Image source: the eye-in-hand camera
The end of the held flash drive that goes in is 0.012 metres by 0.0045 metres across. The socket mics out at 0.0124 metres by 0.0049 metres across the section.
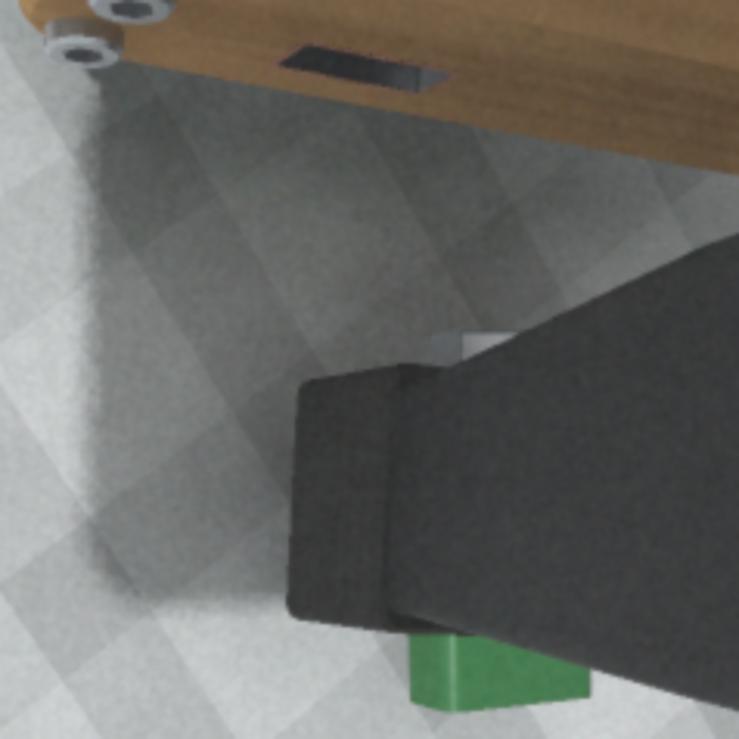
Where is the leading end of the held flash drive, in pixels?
[500, 332]
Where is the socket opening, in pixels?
[365, 69]
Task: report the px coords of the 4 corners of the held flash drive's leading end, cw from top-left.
[428, 334], [459, 330], [571, 331], [538, 335]
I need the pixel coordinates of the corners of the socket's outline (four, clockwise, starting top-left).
[275, 64], [307, 43], [454, 73], [418, 92]
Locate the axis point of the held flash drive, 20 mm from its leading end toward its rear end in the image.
[500, 558]
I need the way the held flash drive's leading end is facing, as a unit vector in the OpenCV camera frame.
[-0.02, -1.00, -0.06]
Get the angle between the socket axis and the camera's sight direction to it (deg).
71
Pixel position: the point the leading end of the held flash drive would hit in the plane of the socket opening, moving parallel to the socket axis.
[509, 153]
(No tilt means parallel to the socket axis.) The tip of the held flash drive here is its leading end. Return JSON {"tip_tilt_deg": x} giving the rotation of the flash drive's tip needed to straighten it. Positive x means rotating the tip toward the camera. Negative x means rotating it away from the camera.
{"tip_tilt_deg": -5}
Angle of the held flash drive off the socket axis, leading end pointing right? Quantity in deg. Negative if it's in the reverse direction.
-3
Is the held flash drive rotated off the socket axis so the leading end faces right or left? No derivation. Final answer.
left
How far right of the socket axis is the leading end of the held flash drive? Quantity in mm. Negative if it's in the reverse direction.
12
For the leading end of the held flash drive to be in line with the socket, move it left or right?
left
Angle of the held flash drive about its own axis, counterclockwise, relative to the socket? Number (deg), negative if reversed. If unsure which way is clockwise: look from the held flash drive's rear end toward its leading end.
-2
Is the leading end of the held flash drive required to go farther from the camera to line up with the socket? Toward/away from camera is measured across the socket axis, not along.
no
